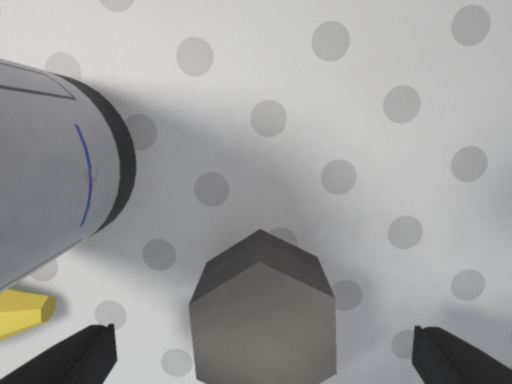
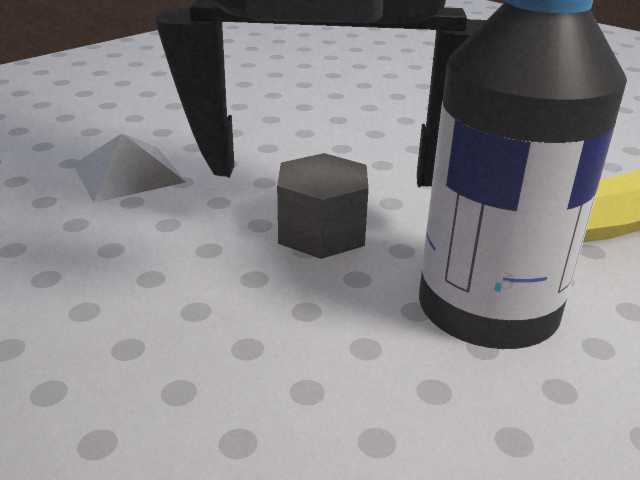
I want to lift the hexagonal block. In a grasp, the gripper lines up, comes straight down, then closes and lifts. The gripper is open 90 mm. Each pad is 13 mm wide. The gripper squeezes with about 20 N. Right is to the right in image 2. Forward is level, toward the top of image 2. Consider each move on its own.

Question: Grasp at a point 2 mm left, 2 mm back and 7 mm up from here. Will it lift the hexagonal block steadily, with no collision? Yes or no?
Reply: No

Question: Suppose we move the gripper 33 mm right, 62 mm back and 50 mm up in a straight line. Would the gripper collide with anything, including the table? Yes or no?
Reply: Yes

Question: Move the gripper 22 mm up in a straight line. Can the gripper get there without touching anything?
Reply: Yes

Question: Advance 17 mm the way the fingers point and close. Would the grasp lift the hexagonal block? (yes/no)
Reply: yes

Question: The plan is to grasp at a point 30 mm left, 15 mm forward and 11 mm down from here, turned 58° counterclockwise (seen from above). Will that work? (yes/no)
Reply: no

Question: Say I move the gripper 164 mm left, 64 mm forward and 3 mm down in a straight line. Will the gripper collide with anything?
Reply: Yes.

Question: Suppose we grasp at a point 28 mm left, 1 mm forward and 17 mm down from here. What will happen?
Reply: A finger hits the hexagonal block on the way in.

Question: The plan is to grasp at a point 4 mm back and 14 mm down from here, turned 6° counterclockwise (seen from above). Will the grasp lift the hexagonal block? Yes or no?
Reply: Yes

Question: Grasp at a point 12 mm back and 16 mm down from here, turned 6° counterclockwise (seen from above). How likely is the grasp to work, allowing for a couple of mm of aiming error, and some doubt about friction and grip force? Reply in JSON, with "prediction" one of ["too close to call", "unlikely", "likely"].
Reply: {"prediction": "likely"}

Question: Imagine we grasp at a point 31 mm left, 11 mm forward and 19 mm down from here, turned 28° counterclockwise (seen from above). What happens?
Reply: A finger catches its edge, and pushes it aside.

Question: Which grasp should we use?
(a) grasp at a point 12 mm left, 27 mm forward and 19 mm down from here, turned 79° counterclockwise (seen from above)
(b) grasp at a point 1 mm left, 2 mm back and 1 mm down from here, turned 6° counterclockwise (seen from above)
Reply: (b)
